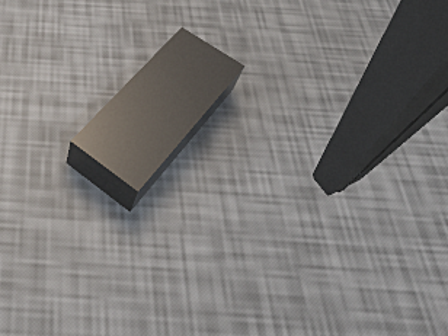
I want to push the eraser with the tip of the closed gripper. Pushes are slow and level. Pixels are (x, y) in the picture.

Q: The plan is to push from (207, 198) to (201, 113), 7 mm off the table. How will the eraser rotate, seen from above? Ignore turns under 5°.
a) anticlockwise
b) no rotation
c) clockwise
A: a
